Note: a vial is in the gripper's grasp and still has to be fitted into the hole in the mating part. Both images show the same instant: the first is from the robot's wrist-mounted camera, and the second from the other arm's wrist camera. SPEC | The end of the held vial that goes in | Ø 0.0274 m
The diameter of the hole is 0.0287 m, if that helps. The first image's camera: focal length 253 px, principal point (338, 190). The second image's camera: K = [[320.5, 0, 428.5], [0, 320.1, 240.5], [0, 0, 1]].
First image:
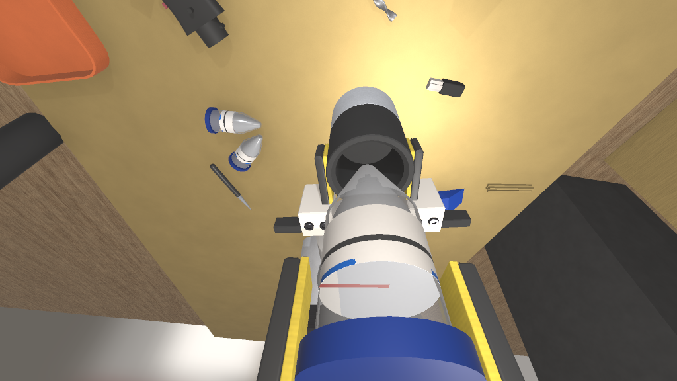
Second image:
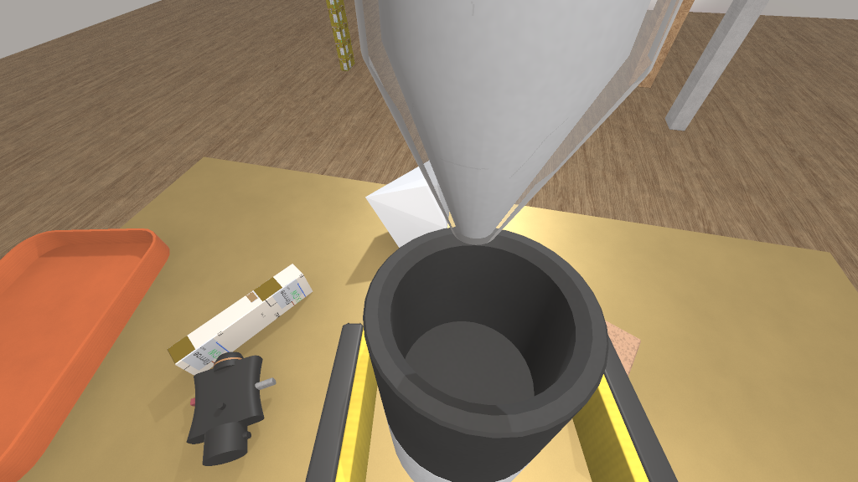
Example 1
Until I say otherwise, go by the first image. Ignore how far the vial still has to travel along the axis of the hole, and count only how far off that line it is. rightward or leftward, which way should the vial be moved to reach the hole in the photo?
rightward
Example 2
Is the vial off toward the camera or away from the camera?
toward the camera
